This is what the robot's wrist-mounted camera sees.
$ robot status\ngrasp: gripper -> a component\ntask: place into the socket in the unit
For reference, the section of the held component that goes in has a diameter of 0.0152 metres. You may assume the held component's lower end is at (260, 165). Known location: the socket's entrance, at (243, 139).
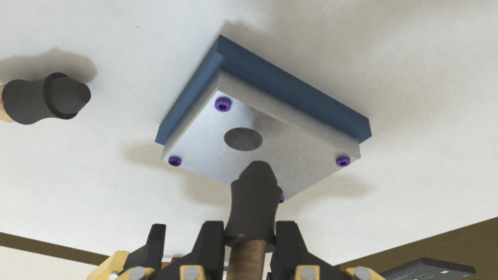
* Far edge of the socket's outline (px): (242, 151)
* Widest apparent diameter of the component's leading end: 20 px
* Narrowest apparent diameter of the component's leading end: 9 px
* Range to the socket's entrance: 13.5 cm
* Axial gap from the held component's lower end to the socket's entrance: 11.2 mm
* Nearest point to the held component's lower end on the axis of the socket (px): (240, 162)
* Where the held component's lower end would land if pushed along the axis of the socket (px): (261, 143)
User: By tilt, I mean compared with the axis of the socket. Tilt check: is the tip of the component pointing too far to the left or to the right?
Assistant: right
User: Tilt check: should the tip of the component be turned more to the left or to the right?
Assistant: left
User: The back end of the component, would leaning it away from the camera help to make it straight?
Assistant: No
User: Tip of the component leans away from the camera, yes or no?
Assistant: No
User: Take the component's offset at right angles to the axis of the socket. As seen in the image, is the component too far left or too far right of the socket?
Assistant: Too far right
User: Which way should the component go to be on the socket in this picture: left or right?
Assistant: left
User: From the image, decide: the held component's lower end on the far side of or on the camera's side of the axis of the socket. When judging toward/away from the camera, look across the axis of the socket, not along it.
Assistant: Far side
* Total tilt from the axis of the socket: 7°
